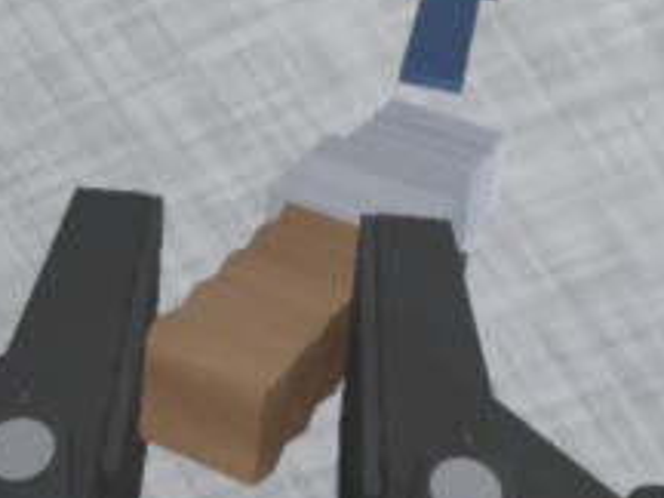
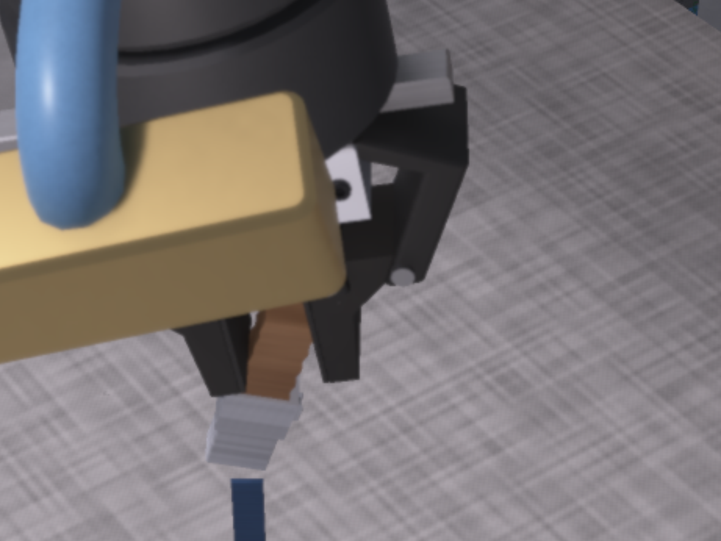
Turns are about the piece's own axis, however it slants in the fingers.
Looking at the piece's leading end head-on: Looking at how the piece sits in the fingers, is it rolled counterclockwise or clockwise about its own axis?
Counterclockwise
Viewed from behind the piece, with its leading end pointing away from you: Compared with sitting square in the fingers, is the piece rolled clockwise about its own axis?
Yes
